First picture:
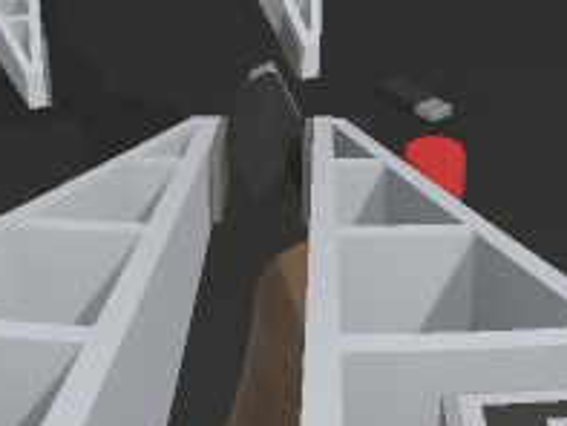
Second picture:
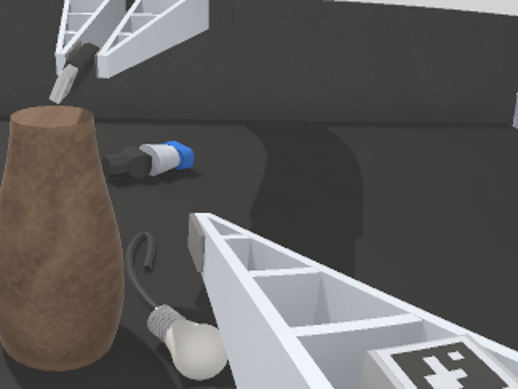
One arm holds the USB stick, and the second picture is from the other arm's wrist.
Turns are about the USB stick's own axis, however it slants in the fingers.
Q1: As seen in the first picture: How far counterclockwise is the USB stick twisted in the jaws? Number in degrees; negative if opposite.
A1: +26

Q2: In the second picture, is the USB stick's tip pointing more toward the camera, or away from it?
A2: toward

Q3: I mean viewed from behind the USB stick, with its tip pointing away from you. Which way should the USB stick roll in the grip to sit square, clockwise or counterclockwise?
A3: clockwise

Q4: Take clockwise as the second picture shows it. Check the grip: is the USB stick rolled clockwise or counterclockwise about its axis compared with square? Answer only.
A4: clockwise
